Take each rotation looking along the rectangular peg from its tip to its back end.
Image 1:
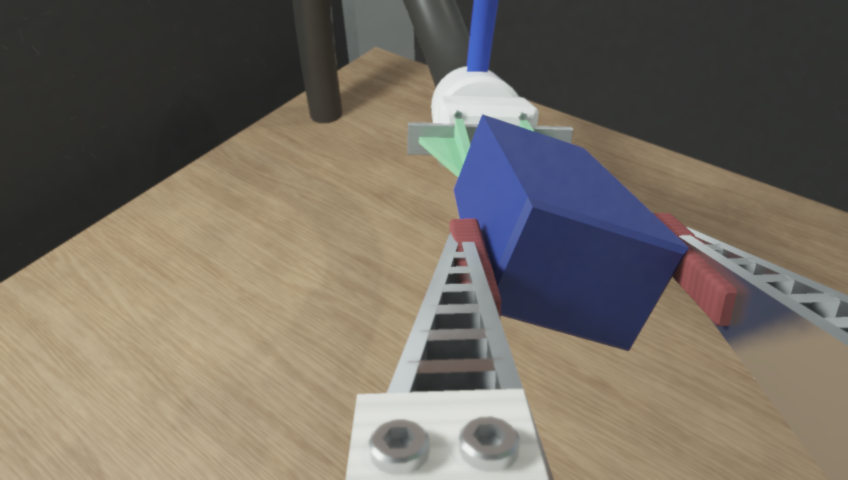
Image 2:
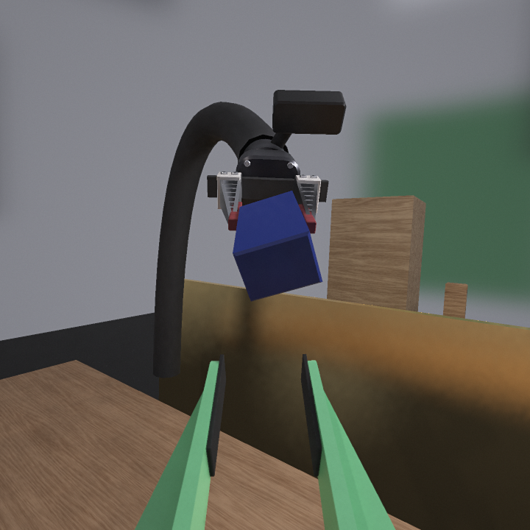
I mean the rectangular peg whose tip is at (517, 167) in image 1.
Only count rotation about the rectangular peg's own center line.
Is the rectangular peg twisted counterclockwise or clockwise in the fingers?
counterclockwise
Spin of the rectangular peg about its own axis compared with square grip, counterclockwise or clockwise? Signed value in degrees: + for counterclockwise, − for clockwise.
20
